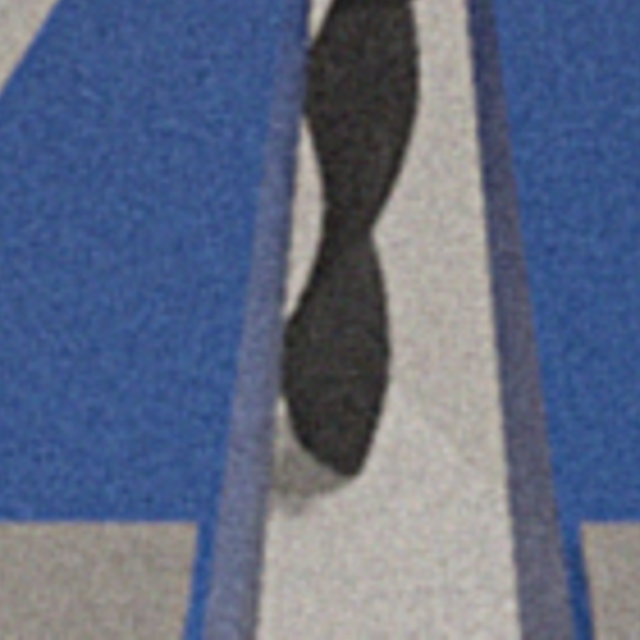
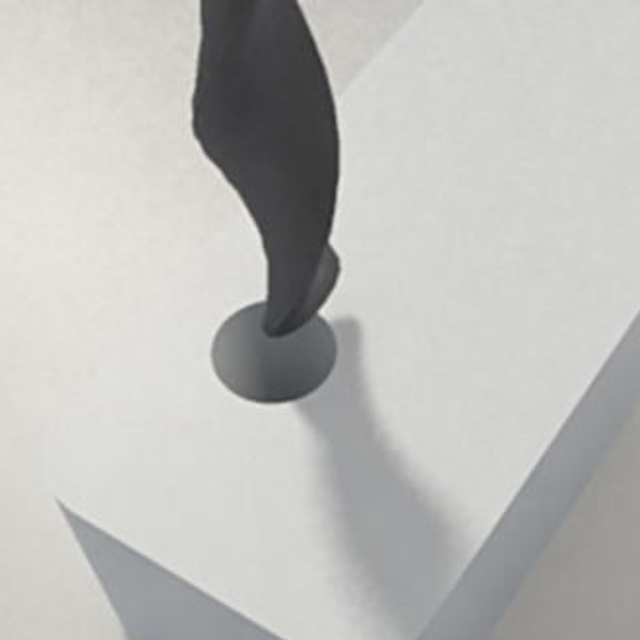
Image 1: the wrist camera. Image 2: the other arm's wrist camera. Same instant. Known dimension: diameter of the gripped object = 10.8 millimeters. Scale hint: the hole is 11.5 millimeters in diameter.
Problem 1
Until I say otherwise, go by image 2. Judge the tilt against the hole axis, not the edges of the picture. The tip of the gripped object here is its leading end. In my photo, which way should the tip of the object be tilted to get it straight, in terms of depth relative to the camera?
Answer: Away from the camera

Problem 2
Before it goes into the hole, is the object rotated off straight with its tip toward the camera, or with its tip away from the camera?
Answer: It's rotated with its tip toward the camera.

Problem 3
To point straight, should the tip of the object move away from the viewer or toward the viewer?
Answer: away

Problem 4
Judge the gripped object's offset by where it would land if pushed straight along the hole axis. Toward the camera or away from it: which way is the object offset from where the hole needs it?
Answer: Away

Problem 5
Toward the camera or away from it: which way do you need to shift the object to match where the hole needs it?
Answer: Toward

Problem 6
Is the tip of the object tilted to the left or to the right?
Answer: The tip is tilted to the right.

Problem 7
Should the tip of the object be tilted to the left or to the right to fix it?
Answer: The tip should be tilted to the left.

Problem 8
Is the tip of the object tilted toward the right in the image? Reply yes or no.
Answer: yes

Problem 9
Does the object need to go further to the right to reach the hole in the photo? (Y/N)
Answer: N
